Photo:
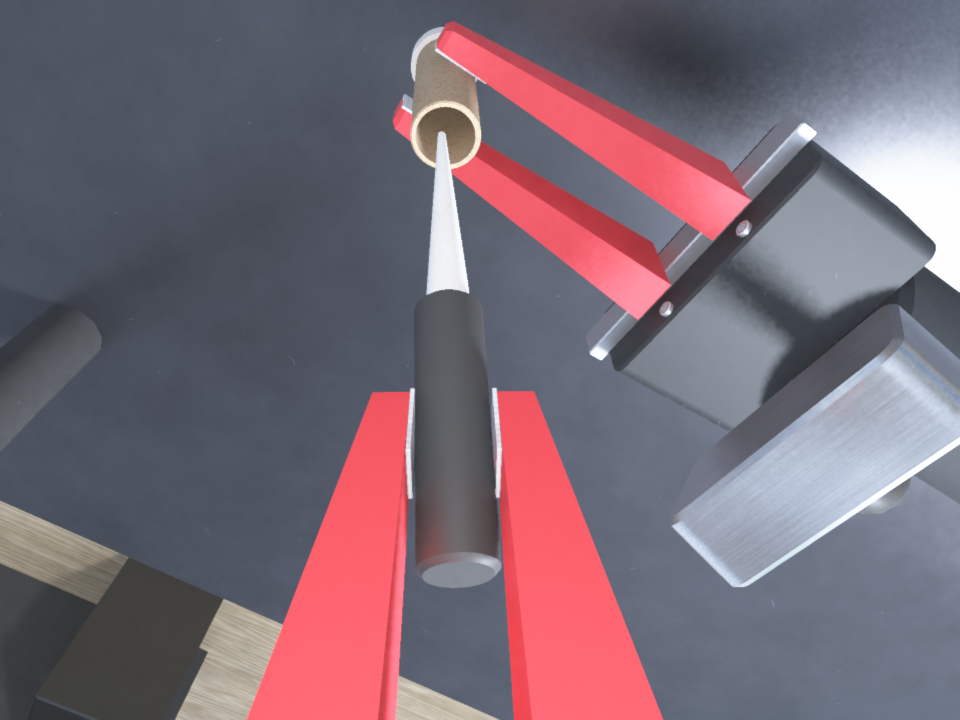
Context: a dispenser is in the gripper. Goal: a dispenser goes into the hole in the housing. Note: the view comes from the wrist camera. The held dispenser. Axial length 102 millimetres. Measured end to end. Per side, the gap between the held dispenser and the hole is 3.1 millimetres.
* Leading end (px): (441, 134)
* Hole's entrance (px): (445, 136)
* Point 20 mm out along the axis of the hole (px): (445, 171)
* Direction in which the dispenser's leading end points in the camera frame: [-0.05, -0.81, 0.59]
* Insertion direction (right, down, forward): [-0.04, -0.62, 0.78]
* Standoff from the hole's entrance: 11.9 mm
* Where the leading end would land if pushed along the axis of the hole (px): (441, 115)
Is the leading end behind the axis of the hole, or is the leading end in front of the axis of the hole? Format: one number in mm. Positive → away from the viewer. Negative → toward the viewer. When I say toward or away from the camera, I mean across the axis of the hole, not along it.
-5.2
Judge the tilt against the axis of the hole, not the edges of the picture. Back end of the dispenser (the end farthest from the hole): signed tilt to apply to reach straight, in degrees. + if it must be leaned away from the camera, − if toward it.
-15.4°
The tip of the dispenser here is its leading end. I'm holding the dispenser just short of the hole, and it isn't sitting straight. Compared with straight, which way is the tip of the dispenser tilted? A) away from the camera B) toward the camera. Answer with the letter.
B
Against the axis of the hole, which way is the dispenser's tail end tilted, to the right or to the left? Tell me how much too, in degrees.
1.4 degrees right
